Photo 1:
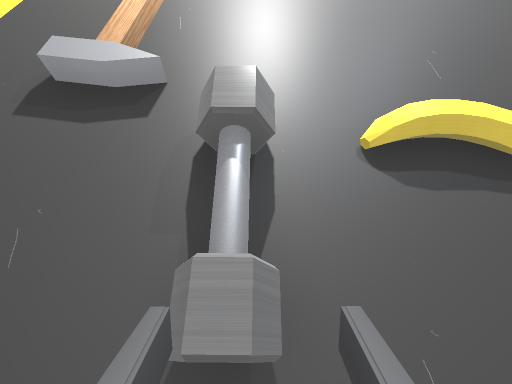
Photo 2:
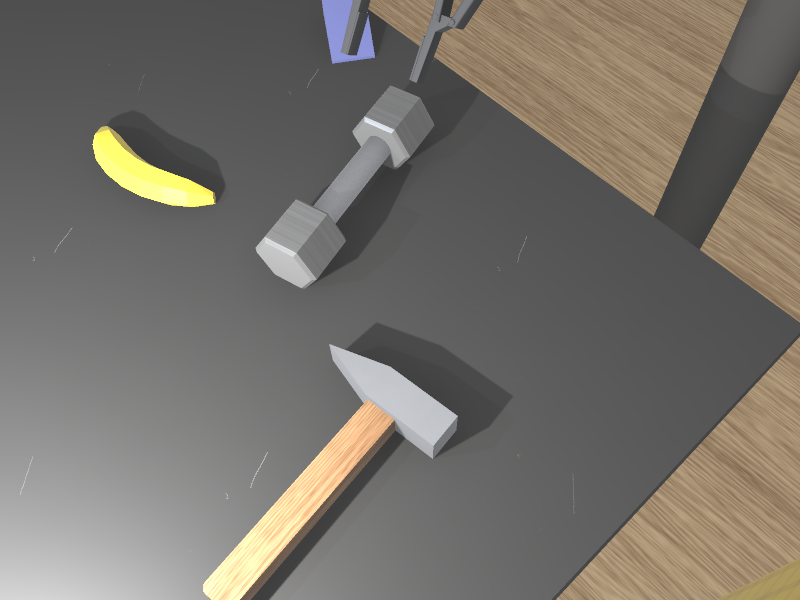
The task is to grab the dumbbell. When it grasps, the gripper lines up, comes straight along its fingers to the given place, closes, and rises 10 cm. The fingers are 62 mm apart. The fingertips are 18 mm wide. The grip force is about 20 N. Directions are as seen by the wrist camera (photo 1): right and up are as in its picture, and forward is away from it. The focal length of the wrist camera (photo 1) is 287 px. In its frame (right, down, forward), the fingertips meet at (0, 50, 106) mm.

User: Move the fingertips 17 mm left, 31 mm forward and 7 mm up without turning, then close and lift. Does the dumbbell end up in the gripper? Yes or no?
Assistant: No
